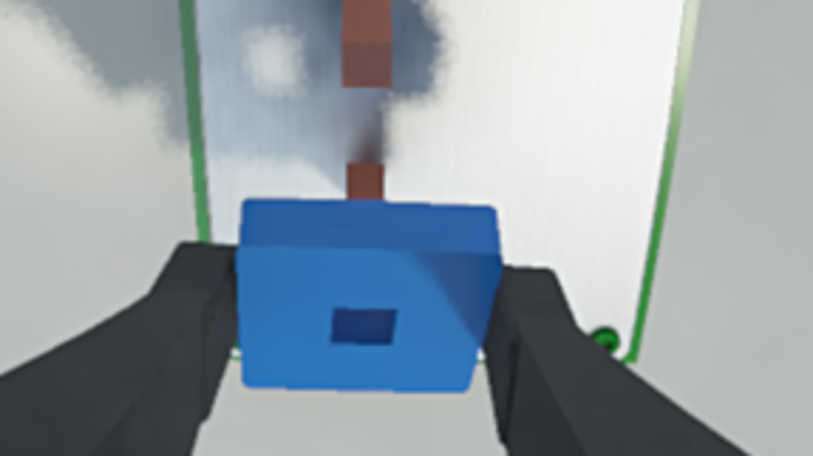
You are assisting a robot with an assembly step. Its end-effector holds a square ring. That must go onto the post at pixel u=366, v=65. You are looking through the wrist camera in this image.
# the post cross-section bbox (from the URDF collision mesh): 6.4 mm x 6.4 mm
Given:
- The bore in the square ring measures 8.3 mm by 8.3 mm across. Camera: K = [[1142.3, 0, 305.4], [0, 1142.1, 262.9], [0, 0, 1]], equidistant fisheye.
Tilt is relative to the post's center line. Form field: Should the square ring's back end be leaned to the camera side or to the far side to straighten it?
The back end should be leaned 17° to the camera side.
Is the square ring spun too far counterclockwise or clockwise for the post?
Clockwise
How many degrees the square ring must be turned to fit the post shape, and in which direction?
3° counterclockwise
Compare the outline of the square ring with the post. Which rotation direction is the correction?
Counterclockwise
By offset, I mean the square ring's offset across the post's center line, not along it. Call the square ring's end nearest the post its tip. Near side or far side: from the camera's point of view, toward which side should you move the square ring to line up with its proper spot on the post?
Near side
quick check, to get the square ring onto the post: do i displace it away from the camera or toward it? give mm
toward the camera, 28.1 mm
